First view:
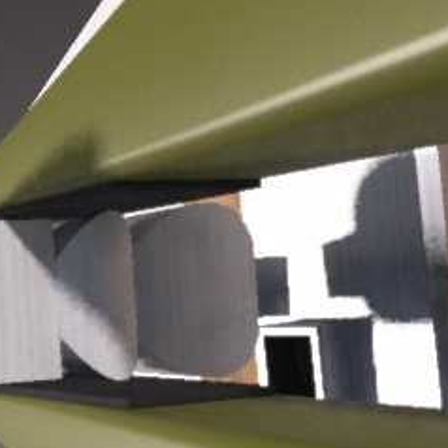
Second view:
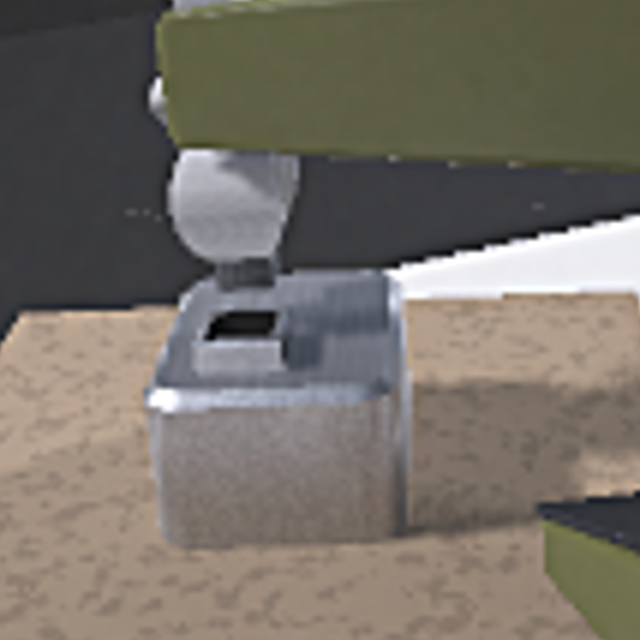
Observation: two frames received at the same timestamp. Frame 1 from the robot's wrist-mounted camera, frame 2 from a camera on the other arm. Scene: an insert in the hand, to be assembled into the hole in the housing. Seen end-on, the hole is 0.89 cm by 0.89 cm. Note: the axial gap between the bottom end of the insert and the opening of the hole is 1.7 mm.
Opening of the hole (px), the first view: (289, 368)
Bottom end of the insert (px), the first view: (269, 286)
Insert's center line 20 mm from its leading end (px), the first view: (140, 293)
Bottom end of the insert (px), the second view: (249, 281)
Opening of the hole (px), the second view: (242, 324)
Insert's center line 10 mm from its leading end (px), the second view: (241, 214)
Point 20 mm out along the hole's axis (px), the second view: (228, 183)
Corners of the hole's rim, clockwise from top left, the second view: (214, 312), (278, 310), (271, 337), (204, 339)
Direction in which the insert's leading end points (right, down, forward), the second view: [0.10, 0.95, 0.28]
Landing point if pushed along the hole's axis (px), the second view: (250, 293)
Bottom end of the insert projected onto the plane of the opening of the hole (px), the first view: (279, 285)
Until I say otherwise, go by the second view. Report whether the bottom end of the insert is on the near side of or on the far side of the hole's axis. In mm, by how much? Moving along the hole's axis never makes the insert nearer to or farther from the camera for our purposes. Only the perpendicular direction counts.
11.0 mm to the far side
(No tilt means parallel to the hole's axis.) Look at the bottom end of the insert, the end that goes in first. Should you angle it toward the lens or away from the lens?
away
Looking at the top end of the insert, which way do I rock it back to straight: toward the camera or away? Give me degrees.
Toward the camera, 3°
